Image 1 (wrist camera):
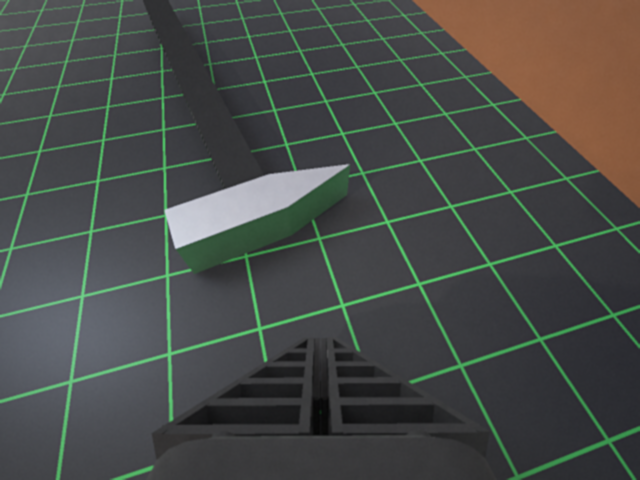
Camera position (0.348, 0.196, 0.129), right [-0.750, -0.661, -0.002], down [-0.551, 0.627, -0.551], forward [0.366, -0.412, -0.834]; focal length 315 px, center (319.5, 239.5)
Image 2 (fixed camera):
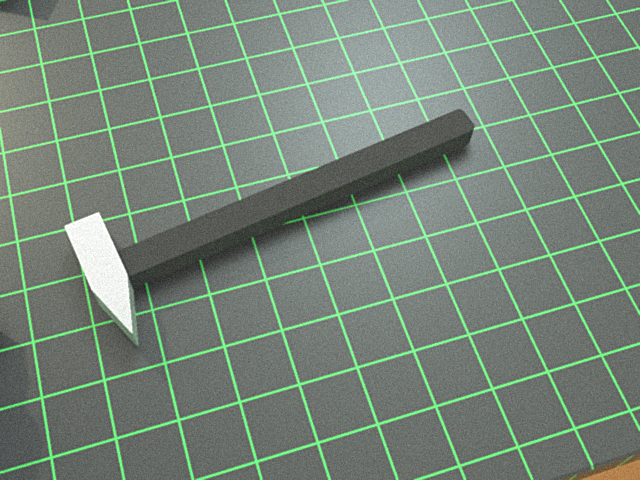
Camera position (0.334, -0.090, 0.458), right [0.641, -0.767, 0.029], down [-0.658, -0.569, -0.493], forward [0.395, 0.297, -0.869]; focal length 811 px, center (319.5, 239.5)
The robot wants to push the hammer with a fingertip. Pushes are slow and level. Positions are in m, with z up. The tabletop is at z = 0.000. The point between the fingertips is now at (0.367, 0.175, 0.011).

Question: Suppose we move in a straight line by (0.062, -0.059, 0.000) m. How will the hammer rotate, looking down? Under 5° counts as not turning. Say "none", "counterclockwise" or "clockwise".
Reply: counterclockwise

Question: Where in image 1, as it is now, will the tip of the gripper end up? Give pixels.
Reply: (305, 183)

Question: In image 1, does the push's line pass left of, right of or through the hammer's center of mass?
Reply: Right of it

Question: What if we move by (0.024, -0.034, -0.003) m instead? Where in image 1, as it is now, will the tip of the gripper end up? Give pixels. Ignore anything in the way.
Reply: (329, 260)
